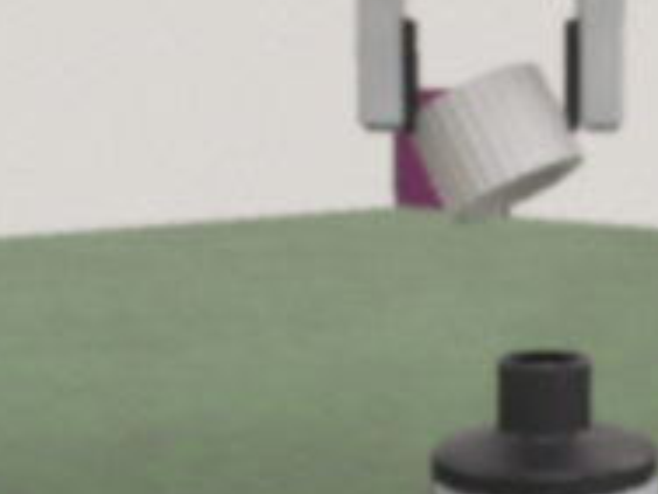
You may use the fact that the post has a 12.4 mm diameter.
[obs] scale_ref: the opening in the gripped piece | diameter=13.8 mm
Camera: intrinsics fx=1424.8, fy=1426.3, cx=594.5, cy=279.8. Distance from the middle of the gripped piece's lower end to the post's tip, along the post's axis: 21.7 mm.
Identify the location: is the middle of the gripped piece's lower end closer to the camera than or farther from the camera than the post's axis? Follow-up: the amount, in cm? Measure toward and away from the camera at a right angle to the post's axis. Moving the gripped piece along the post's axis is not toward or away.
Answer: Can't tell exactly from this view: probably between 0.60 cm closer and 0.50 cm farther. A closer look or another angle would help.

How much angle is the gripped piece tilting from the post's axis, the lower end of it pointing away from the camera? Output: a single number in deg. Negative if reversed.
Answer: -15

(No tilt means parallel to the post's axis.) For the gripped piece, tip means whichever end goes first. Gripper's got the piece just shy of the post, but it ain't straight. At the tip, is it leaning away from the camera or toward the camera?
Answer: Toward

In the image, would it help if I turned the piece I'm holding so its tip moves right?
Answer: No

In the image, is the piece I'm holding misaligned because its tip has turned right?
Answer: Yes
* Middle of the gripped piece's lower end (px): (519, 190)
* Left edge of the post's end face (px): (496, 357)
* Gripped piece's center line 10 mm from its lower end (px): (485, 121)
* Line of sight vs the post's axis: 79°
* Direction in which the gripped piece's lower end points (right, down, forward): [0.44, 0.89, -0.10]
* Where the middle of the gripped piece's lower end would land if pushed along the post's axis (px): (520, 357)
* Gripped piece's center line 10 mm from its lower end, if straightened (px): (518, 111)
